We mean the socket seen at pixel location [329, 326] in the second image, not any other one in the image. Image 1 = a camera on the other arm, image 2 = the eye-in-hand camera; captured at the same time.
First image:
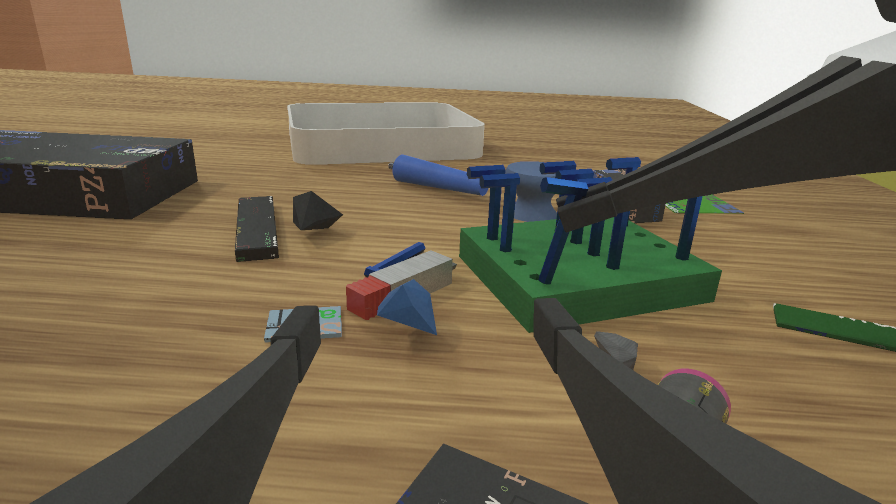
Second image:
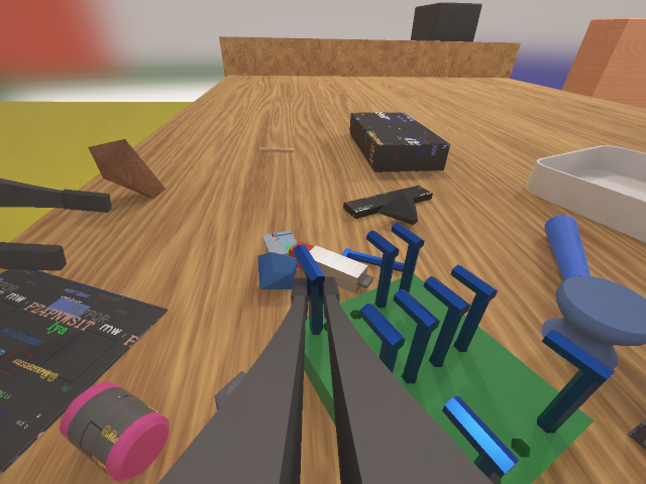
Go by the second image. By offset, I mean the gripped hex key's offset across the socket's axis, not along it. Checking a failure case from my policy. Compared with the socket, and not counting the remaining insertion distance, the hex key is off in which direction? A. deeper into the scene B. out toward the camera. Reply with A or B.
B

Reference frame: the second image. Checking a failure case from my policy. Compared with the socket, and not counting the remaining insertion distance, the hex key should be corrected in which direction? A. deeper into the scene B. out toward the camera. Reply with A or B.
A

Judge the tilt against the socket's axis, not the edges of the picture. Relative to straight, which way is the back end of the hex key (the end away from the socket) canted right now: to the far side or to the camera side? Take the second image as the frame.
Camera side

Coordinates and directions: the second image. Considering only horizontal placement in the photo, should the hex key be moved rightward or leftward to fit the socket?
It should be moved rightward.

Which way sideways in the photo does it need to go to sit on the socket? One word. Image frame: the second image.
right

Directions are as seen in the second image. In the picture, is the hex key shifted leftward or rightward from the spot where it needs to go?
It's shifted leftward.
